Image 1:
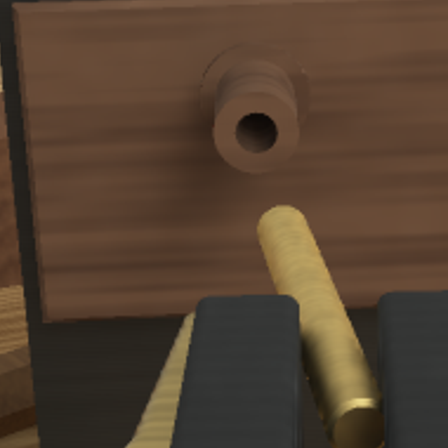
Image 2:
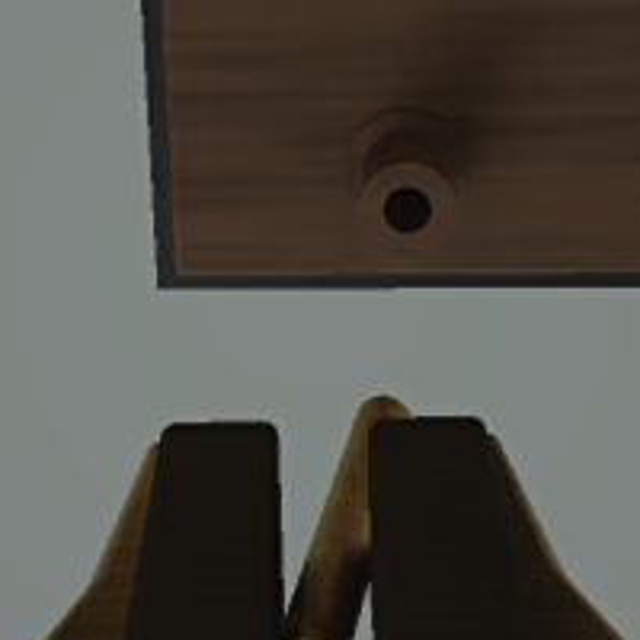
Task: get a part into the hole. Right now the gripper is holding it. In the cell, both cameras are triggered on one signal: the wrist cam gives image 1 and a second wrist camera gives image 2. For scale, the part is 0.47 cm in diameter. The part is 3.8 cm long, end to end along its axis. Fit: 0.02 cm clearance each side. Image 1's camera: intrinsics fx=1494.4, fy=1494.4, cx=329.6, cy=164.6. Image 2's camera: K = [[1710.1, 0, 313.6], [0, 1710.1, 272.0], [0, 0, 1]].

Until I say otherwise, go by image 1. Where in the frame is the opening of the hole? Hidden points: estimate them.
x=256, y=132

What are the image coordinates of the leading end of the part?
x=281, y=227

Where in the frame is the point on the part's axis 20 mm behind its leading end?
x=317, y=321

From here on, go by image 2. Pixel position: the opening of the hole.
x=407, y=210

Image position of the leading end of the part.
x=384, y=419

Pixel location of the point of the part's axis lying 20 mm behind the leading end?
x=348, y=533

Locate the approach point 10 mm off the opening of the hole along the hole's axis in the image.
x=407, y=240

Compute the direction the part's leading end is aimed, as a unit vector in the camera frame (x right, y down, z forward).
[0.17, -0.33, 0.93]

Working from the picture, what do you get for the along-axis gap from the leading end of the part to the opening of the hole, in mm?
42

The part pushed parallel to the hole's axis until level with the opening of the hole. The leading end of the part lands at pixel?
x=387, y=253

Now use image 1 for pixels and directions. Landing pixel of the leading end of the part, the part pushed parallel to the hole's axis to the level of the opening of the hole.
x=272, y=94

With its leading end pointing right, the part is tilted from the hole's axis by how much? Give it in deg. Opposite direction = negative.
-6.9

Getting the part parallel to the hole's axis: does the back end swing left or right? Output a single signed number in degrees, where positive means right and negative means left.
-6.9

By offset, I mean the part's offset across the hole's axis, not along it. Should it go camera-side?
No.

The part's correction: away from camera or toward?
Away from the camera.

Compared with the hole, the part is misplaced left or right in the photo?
Right

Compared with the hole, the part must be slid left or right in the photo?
Left

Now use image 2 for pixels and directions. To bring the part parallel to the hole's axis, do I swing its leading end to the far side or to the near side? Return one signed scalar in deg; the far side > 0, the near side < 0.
-0.3

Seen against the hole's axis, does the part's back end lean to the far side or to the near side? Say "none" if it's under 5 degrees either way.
none
